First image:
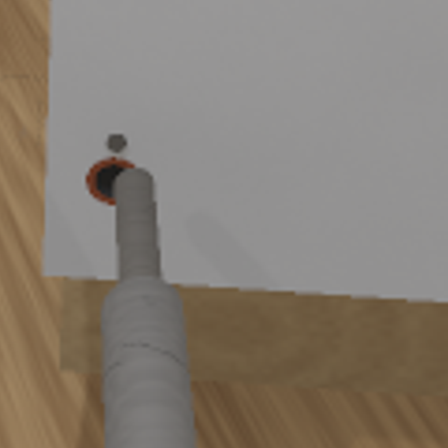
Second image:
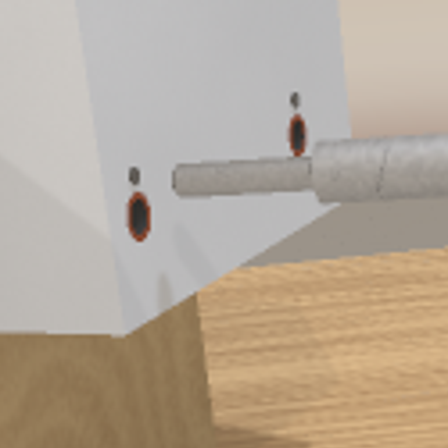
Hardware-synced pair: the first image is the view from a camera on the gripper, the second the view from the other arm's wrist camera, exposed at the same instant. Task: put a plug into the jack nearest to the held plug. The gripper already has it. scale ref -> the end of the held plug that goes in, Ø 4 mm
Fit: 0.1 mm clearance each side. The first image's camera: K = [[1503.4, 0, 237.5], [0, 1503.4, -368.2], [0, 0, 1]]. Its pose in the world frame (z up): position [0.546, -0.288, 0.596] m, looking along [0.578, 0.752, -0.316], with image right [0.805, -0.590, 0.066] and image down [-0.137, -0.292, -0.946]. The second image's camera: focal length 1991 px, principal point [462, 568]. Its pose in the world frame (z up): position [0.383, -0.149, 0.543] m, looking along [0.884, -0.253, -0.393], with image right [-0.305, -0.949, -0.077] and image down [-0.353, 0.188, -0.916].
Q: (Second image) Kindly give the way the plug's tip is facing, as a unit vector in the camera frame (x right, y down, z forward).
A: [-0.97, 0.01, 0.24]
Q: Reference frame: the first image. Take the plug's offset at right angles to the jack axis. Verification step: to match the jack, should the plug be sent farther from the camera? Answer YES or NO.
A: YES
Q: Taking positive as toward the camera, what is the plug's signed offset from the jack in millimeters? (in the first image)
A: +3.9 mm
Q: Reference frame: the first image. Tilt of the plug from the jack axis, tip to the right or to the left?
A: left
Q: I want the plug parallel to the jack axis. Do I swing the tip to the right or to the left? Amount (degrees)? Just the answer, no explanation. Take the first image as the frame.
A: right, 7 degrees
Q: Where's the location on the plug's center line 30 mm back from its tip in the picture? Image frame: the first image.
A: [148, 417]
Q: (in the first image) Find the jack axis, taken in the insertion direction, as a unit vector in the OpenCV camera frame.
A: [0.02, -0.32, 0.95]
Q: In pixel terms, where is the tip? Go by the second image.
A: [175, 181]
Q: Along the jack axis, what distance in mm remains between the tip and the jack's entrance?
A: 4.4 mm
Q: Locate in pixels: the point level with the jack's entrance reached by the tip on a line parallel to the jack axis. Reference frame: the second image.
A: [143, 181]
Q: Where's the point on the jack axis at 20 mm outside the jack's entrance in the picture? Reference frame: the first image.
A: [93, 326]
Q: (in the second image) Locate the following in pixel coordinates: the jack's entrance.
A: [138, 216]
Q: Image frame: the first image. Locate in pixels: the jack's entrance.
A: [114, 181]
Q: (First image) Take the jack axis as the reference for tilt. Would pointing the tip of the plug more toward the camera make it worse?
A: No
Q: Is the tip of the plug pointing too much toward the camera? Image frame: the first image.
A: No
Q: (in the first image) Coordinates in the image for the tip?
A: [133, 180]
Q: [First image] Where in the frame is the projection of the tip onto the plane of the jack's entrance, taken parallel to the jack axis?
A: [137, 152]
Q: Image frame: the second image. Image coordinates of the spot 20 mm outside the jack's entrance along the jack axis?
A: [292, 217]
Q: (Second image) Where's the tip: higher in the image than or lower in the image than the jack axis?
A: higher
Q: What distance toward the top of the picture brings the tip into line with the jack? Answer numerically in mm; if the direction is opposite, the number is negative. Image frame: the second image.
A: -4.2
